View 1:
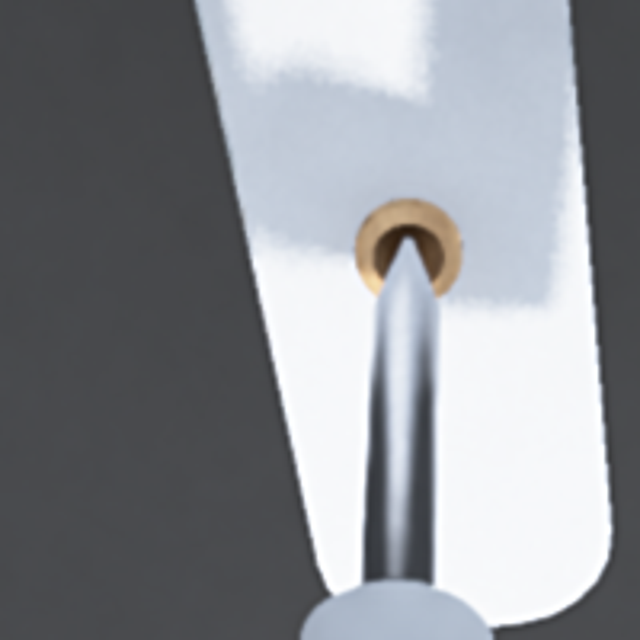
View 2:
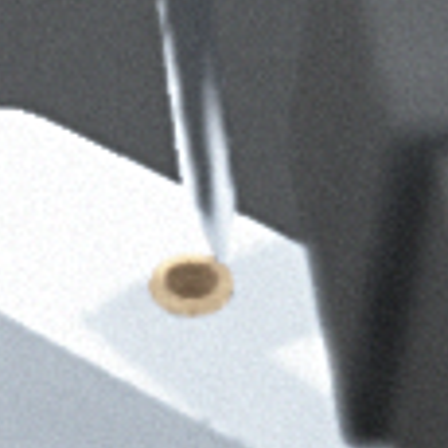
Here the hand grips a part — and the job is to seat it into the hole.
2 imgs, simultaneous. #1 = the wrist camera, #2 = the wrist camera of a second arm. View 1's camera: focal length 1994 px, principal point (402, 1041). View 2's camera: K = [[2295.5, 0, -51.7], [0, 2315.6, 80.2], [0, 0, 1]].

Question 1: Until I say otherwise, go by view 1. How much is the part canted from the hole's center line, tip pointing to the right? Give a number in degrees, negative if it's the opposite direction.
1
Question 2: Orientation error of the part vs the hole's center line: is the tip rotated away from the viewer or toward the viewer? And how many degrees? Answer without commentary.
12° toward
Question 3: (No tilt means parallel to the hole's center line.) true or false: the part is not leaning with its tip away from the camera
true
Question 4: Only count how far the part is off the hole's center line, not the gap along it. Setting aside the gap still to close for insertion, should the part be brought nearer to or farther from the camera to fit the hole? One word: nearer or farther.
farther
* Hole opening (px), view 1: (408, 258)
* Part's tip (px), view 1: (408, 242)
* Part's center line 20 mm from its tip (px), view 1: (402, 437)
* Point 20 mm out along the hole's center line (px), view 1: (407, 400)
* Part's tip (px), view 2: (221, 262)
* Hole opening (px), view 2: (191, 279)
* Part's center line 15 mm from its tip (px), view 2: (203, 131)
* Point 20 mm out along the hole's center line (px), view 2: (194, 125)
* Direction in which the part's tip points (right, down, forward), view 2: [0.17, 0.87, 0.47]
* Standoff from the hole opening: 0.0050 m
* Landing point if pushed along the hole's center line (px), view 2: (219, 299)
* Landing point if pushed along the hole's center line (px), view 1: (408, 209)
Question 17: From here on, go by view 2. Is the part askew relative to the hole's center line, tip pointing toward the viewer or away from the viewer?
Toward
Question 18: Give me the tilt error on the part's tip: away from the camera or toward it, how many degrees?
Toward the camera, 9°
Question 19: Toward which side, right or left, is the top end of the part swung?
left
